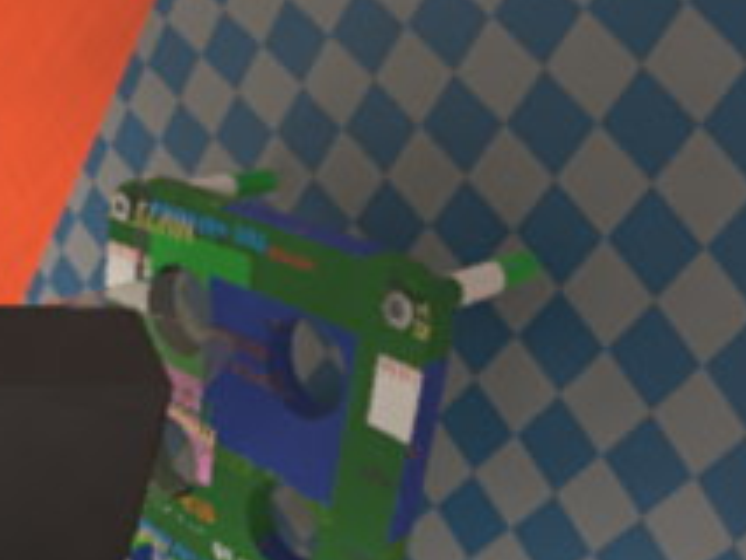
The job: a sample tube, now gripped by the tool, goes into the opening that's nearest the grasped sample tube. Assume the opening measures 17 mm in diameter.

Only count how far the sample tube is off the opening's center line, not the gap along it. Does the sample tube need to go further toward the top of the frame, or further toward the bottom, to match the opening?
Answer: Further toward the bottom
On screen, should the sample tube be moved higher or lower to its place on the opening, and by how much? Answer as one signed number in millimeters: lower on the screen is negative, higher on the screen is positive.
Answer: -7.0 mm
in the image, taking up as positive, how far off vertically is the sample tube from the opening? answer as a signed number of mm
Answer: +7.0 mm
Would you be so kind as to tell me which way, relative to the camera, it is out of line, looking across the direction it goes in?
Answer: Away from the camera
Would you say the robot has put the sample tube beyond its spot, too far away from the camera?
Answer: Yes
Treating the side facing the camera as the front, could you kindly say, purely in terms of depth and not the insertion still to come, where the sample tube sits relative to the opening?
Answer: Behind it
